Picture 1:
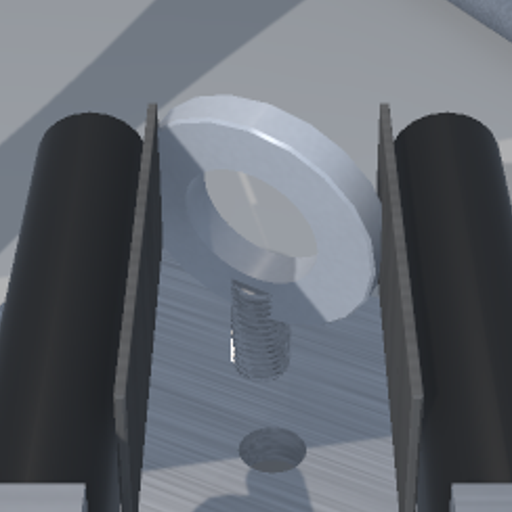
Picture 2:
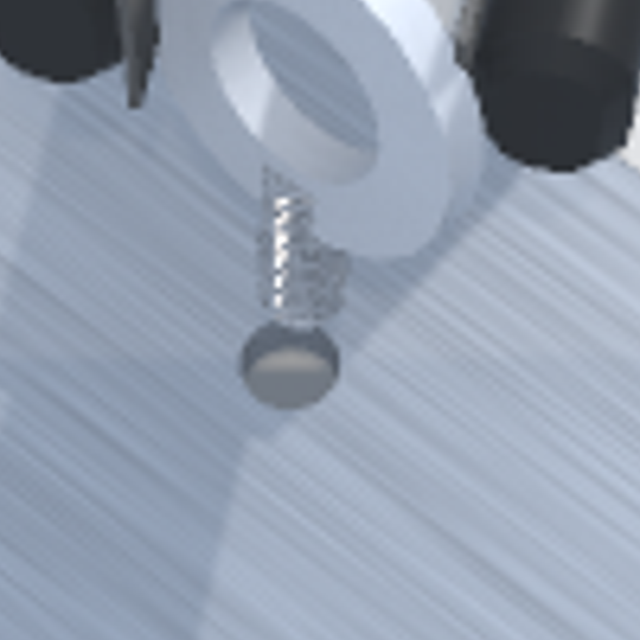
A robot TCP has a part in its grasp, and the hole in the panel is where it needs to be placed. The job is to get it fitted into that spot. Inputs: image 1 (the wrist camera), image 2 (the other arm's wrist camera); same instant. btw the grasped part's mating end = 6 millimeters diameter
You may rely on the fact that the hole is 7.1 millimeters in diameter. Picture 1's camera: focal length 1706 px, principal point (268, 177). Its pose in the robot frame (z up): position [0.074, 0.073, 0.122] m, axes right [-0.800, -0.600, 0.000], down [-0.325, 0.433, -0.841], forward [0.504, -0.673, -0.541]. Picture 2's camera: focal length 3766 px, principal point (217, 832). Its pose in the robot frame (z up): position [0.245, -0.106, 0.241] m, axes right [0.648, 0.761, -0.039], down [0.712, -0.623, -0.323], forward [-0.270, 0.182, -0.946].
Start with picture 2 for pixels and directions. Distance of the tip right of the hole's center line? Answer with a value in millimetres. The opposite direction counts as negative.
1.0
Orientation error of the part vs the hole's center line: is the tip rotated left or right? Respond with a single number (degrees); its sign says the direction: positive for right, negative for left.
-3.3
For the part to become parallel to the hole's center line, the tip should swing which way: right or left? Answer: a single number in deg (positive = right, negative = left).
3.3
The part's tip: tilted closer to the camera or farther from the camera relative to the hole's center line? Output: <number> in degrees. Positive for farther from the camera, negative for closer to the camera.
-12.2
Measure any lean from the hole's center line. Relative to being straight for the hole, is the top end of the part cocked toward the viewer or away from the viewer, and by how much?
Away from the viewer, 12.2°
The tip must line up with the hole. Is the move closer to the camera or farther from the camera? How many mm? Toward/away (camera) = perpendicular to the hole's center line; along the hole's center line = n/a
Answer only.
0.7 mm farther
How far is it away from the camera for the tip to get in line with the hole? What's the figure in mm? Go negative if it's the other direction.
0.7
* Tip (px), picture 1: (261, 360)
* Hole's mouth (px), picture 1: (272, 449)
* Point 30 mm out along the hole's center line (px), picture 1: (272, 211)
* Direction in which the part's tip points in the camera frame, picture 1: [0.00, 0.70, 0.71]
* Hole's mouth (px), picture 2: (290, 364)
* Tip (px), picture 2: (301, 296)
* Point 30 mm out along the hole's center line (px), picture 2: (280, 152)
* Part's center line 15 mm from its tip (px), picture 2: (309, 145)
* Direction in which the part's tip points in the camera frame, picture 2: [-0.01, 0.52, 0.86]
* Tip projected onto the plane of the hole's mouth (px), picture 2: (304, 372)
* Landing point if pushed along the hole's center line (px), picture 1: (261, 447)
